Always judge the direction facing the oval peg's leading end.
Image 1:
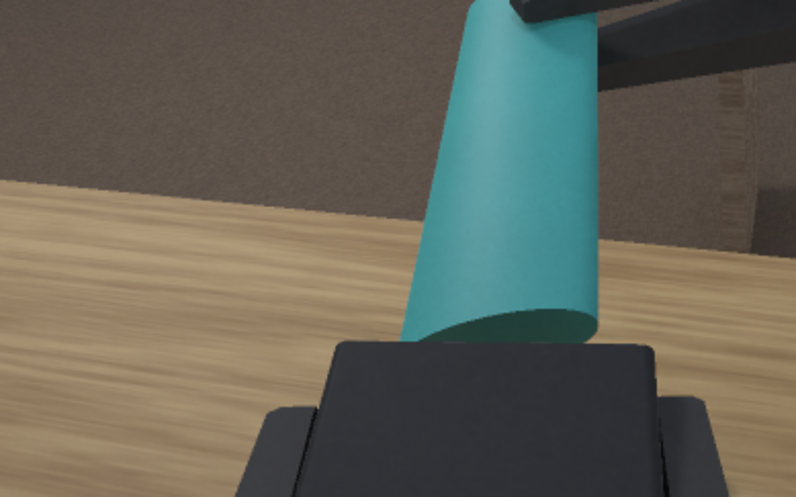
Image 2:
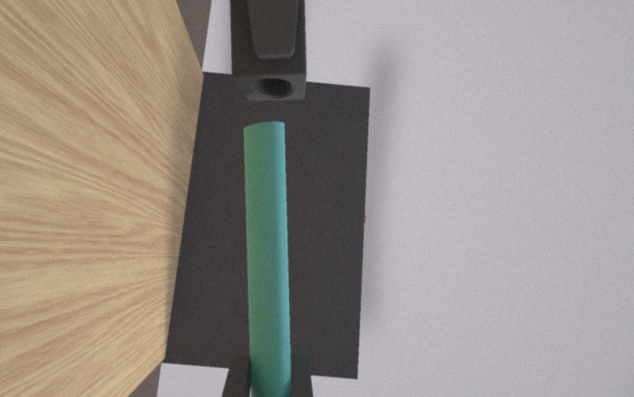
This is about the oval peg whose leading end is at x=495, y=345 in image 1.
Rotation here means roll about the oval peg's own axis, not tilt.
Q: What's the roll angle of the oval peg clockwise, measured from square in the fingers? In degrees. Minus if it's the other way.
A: -19
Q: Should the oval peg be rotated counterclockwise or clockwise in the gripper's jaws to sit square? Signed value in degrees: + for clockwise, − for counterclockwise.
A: 19
